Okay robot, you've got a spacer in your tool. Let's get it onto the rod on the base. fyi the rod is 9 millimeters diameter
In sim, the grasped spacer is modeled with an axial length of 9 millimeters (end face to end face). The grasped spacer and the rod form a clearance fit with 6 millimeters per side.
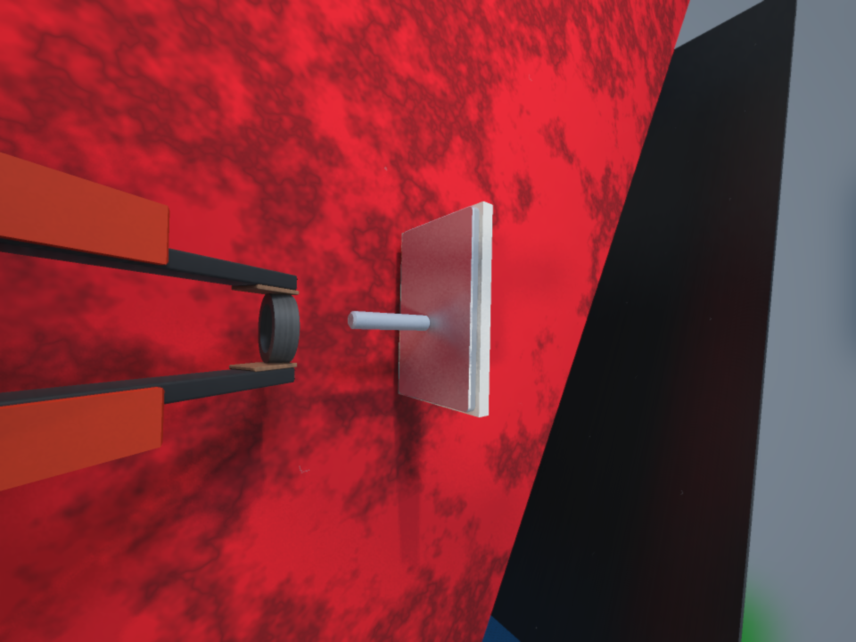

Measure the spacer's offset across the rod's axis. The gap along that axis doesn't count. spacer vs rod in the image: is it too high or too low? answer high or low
low
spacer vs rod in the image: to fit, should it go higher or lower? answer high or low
high
